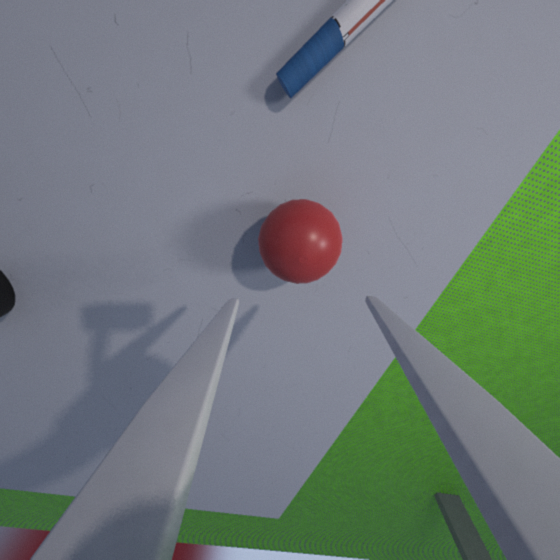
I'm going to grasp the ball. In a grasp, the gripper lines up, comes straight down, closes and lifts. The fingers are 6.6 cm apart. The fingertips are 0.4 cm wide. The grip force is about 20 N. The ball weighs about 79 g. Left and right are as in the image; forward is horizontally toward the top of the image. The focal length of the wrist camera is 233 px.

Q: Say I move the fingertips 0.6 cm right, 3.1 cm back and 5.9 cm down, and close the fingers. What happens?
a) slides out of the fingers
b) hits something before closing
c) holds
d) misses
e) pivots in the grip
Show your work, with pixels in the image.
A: Open fingertips: (261, 292) and (343, 291)
Their height above the table: 4.2 cm
Way in: clear.
Between the pads: nothing. They close 0.6 cm to the side of it.
Answer: d

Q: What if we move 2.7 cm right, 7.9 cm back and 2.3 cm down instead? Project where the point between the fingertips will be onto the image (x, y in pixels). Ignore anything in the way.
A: (330, 369)

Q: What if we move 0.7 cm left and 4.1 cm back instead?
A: (286, 356)

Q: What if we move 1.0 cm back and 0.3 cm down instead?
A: (300, 311)

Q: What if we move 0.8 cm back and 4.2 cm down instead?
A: (296, 275)

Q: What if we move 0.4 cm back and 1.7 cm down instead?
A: (299, 290)

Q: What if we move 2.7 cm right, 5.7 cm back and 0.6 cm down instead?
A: (338, 366)

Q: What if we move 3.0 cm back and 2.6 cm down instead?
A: (296, 315)

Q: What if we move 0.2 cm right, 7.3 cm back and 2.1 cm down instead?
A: (297, 364)
